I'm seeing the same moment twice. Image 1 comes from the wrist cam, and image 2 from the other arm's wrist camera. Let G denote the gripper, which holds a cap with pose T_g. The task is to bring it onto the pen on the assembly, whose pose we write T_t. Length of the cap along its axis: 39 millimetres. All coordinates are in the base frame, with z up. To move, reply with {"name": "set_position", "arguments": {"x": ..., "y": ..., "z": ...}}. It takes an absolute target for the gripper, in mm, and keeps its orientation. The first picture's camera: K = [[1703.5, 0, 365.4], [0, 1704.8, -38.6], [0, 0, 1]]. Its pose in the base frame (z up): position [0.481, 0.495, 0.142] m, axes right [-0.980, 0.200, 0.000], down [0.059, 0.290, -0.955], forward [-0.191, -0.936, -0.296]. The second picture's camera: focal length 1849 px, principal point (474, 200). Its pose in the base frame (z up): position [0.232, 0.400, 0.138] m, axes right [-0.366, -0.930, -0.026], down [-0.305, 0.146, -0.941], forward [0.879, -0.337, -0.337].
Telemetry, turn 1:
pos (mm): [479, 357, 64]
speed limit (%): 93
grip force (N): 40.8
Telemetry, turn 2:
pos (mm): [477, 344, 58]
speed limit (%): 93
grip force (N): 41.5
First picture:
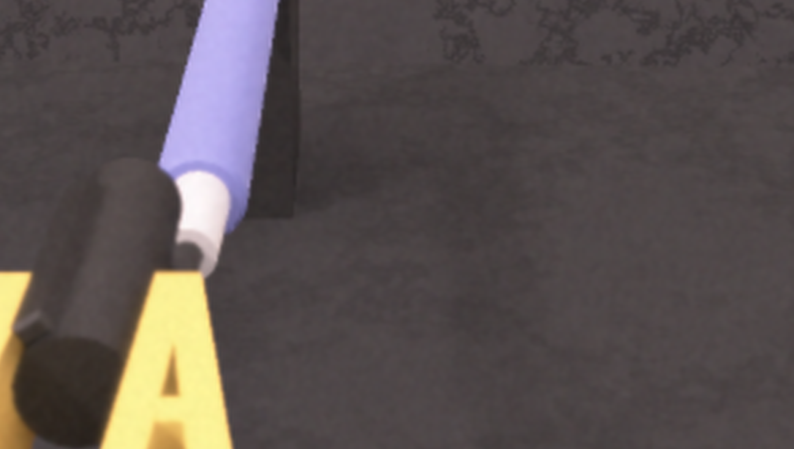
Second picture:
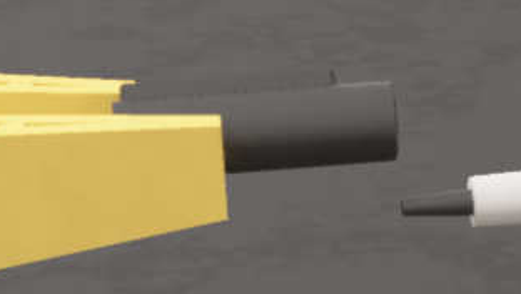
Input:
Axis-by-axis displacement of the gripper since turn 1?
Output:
[-2, -13, -6]
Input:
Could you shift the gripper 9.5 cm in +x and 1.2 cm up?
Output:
{"name": "set_position", "arguments": {"x": 572, "y": 344, "z": 70}}
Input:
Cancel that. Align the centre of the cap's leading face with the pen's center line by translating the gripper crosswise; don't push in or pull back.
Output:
{"name": "set_position", "arguments": {"x": 472, "y": 345, "z": 46}}
